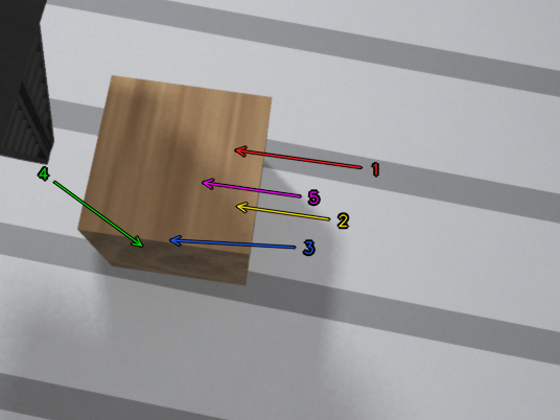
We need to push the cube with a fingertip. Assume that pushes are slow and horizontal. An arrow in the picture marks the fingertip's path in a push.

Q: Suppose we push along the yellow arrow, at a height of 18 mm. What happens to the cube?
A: It slides along with almost no turn.
